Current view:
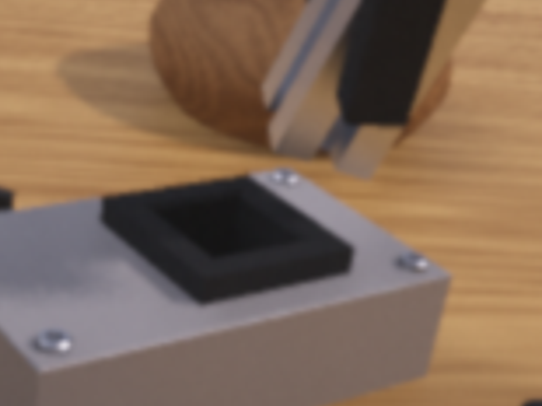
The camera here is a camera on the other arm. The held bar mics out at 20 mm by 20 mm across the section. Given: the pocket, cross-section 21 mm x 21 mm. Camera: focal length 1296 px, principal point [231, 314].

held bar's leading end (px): [314, 132]
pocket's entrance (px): [228, 221]
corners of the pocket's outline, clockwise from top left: [150, 205], [240, 191], [306, 237], [214, 255]
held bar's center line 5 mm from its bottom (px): [326, 112]
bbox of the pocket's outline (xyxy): [150, 191, 306, 255]
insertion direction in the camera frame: [-0.15, 0.86, 0.48]
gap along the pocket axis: 15 mm
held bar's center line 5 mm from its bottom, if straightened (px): [319, 107]
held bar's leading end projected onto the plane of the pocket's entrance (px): [301, 202]

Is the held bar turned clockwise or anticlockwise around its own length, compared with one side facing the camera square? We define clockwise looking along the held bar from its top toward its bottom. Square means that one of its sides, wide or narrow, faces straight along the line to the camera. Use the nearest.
anticlockwise

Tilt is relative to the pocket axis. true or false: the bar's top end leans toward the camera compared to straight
true

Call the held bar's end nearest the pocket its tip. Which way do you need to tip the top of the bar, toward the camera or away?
away

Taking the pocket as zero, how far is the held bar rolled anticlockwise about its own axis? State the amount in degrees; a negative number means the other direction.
-26

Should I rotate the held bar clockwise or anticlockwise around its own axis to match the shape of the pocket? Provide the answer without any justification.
anticlockwise

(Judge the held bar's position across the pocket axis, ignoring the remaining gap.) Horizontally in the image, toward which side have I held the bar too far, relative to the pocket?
The right.

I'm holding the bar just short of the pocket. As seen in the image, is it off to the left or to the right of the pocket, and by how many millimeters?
To the right, 13 mm

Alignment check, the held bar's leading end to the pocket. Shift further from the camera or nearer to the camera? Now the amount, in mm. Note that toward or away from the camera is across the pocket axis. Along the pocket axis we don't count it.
15 mm nearer
